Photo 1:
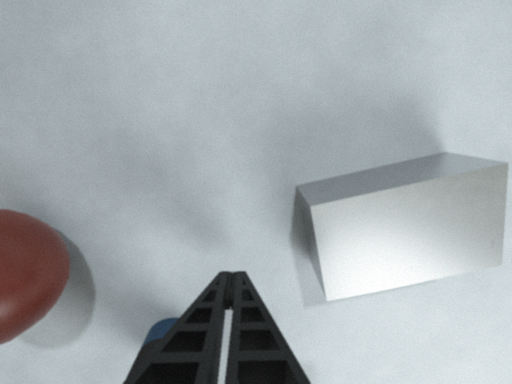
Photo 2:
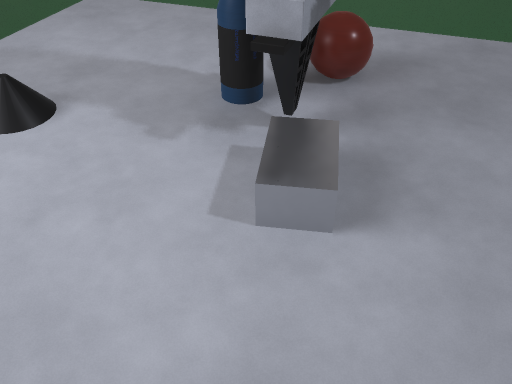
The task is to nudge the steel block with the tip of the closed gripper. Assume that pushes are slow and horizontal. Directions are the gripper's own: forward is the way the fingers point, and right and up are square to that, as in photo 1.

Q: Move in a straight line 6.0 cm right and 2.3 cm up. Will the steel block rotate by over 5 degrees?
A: No
